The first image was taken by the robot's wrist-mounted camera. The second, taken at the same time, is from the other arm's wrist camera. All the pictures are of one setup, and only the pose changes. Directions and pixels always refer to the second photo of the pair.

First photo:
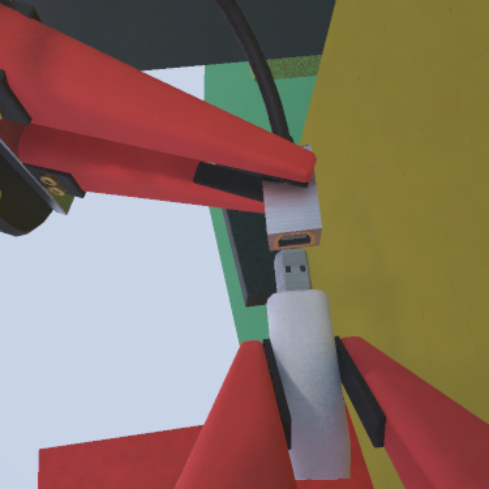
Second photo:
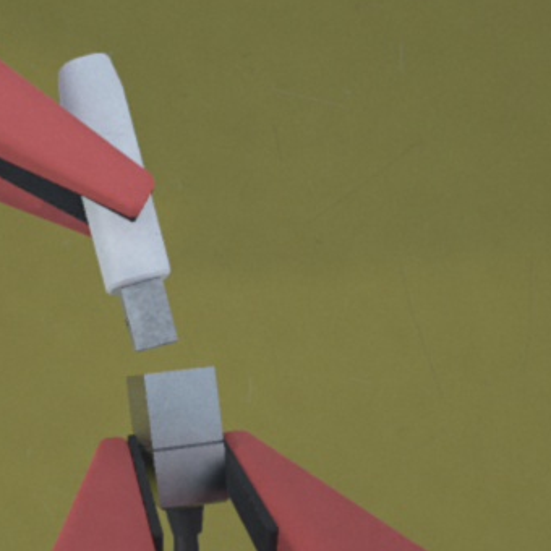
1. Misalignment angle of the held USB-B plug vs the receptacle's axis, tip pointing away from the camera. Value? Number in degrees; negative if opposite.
2.1
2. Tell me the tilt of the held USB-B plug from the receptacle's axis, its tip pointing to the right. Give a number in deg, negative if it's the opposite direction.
7.6
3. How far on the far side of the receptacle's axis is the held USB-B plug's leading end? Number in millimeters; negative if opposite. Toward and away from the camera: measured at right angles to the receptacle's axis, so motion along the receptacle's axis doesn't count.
-1.9
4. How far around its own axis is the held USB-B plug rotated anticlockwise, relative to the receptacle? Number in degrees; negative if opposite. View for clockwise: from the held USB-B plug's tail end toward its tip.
-8.1
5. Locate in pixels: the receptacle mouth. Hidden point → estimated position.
(167, 371)

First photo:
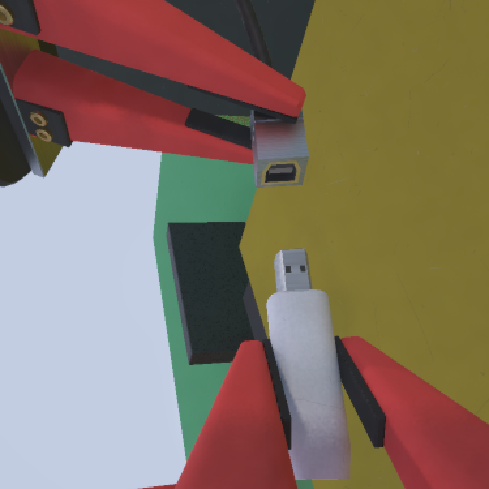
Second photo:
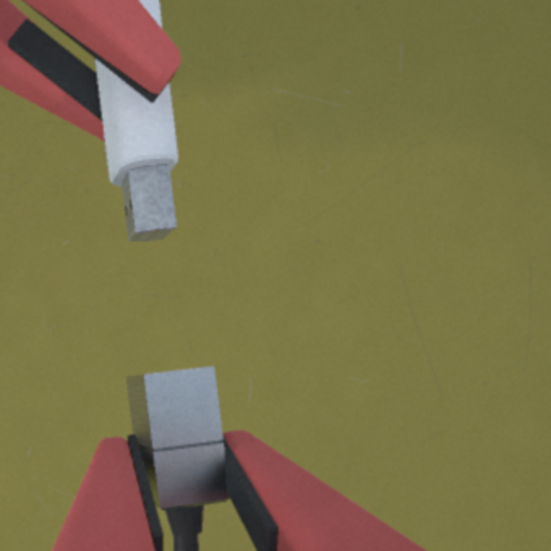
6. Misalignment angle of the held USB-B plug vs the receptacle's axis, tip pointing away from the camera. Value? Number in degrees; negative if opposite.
0.0
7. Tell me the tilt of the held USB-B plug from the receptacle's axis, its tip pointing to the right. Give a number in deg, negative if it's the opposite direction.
0.0
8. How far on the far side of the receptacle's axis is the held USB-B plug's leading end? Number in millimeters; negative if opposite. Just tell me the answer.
0.0
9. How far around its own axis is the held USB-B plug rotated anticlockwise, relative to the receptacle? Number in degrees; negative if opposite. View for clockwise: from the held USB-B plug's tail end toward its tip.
0.0
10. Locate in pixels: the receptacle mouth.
(167, 371)
